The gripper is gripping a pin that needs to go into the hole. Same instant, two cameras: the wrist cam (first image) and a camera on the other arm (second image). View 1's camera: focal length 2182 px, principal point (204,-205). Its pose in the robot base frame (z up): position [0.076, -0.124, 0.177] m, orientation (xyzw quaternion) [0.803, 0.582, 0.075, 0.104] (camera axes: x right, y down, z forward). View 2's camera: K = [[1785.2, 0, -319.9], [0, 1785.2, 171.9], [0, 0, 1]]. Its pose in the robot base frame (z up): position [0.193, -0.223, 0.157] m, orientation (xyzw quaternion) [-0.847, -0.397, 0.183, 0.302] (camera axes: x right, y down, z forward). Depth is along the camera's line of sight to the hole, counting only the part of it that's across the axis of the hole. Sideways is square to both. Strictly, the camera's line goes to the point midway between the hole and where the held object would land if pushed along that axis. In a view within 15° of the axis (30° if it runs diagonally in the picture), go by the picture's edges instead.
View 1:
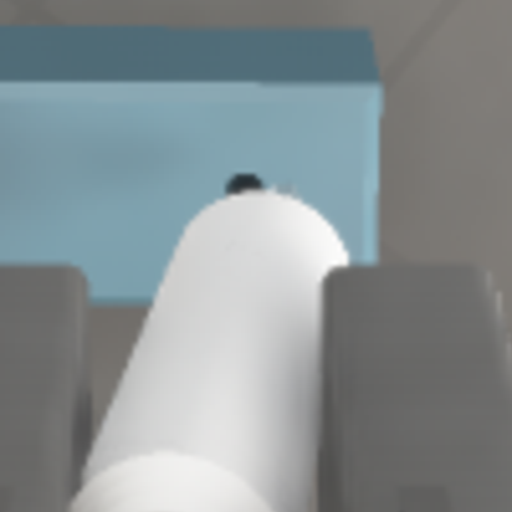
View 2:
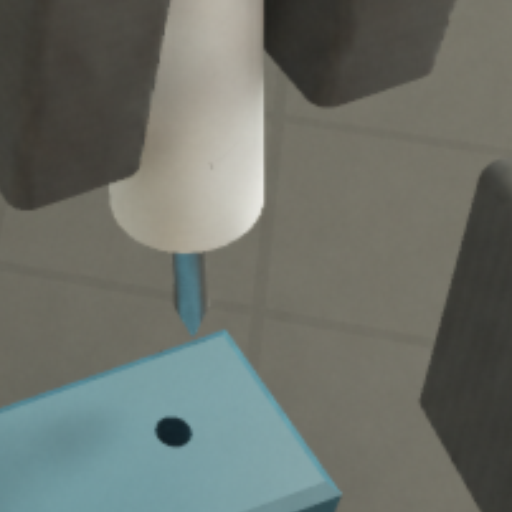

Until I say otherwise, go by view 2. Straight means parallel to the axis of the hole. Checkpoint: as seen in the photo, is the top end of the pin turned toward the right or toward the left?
left
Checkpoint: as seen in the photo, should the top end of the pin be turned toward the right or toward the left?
right
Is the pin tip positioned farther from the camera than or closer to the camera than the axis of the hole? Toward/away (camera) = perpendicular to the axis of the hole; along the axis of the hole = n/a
farther
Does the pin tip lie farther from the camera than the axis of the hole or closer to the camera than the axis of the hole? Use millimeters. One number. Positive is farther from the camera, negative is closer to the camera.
+5.2
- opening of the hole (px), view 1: (244,191)
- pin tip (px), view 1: (289,183)
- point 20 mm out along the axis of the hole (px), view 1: (249,316)
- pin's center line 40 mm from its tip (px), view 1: (216,425)
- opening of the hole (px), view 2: (173,431)
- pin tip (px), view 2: (192,334)
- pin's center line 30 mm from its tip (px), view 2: (180,91)
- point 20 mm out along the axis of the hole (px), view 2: (207,293)
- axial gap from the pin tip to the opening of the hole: 7.5 mm
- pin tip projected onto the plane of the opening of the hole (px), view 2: (180,383)
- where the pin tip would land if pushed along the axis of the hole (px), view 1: (286,141)
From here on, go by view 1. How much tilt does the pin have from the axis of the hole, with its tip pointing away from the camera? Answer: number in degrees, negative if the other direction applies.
+5.7
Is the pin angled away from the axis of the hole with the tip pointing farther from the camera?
yes
